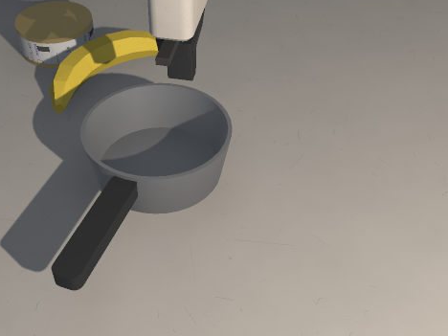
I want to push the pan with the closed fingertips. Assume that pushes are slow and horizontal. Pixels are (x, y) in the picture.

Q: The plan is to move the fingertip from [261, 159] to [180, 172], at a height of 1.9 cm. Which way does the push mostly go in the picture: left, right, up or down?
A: left

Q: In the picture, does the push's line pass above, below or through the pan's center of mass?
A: Below it

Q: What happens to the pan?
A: It slides, and turns clockwise by about 10° (seen from above).
